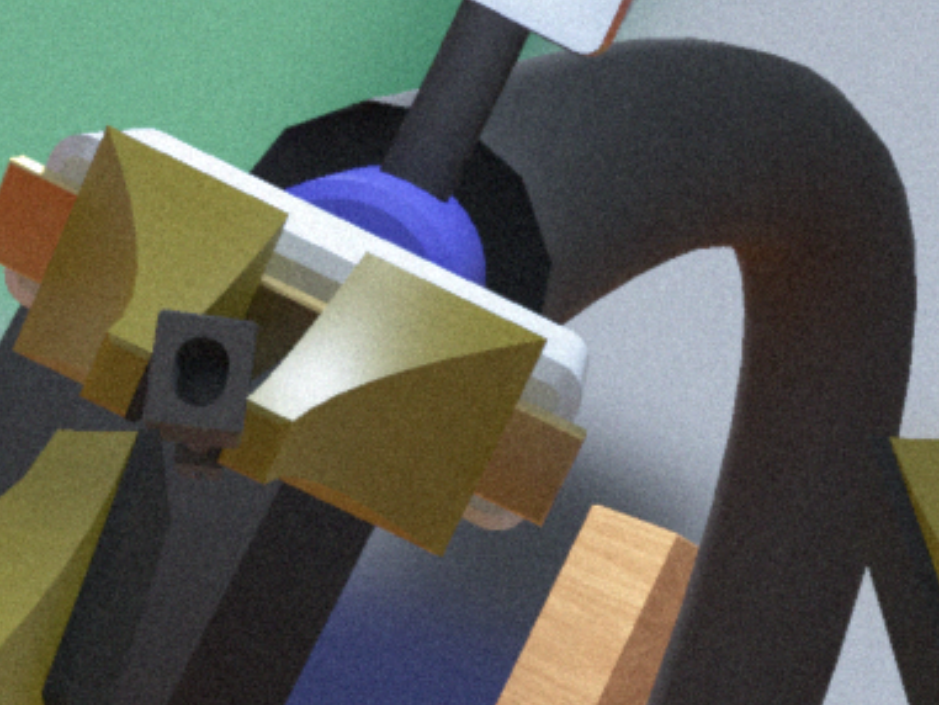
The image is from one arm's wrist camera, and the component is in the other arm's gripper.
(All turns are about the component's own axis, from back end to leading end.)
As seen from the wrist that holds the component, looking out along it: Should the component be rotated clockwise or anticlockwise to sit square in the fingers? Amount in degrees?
19° anticlockwise

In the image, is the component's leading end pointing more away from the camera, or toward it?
toward

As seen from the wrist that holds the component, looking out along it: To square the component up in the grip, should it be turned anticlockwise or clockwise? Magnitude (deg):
19° anticlockwise

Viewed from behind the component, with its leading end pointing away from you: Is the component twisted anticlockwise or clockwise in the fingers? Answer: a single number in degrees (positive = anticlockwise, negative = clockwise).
-19
